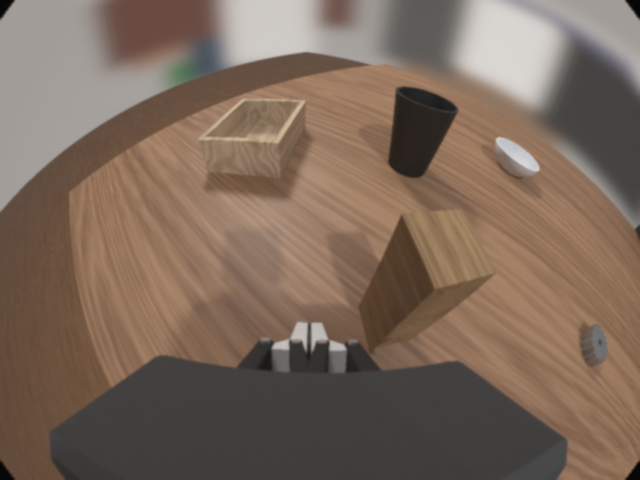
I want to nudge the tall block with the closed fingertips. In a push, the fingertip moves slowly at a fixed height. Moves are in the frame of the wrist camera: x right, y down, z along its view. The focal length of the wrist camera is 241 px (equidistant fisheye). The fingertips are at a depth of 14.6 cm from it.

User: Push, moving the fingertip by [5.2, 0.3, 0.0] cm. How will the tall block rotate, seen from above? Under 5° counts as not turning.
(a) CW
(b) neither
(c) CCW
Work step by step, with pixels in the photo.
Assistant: The push goes from [309, 334] to [388, 336].
In the photo, it goes mostly right.
The center of mass is at [408, 296]. Projected to the push's height, it's at [387, 320].
The push's line passes below the center of mass.
Pushing right, below the center of mass, turns it counterclockwise.
Answer: c
